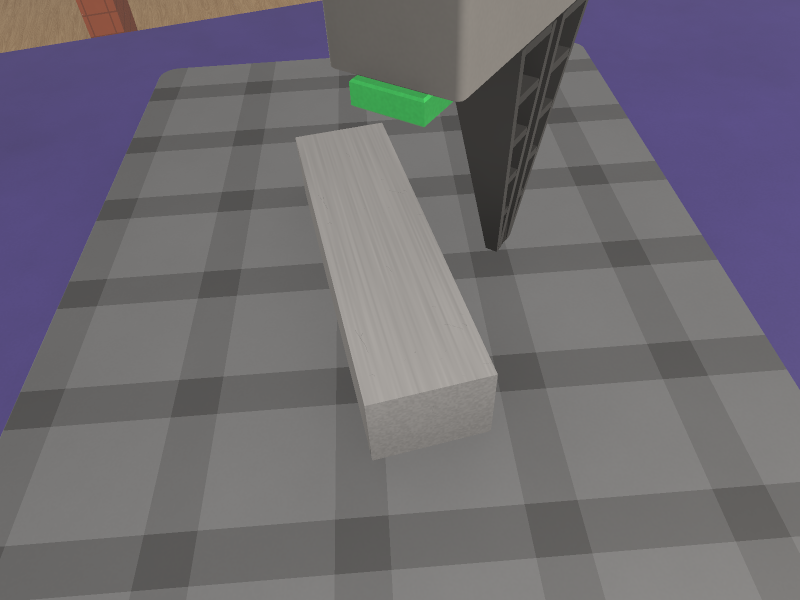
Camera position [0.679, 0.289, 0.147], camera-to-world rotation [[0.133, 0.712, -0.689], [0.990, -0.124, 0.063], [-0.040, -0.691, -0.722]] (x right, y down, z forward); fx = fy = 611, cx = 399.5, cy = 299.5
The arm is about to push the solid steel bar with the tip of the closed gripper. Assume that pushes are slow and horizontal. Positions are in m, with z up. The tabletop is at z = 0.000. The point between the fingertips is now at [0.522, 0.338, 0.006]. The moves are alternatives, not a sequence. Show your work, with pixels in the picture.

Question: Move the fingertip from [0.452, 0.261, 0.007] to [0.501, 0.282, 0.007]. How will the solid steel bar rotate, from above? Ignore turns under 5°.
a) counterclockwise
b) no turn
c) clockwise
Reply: Center of mass: [378, 261]
Path: [276, 152] to [334, 219]
The line of the push goes through the center of mass.
That leaves almost no lever to turn it.
Answer: b

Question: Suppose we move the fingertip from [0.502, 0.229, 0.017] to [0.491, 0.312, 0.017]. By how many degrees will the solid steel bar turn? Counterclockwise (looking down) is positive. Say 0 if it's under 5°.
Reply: Center of mass: [378, 261]
Path: [177, 217] to [408, 173]
Looking along the push, its line passes 0.039 m left of the center of mass.
Pushing on the left turns it clockwise.
Answer: -32

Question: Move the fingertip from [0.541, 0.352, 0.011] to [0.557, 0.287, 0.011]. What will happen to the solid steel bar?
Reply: Center of mass: [378, 261]
Path: [554, 263] to [359, 326]
Looking along the push, its line passes 0.022 m left of the center of mass.
Pushing on the left turns it clockwise.
Answer: It slides, and turns clockwise by about 30° (seen from above).
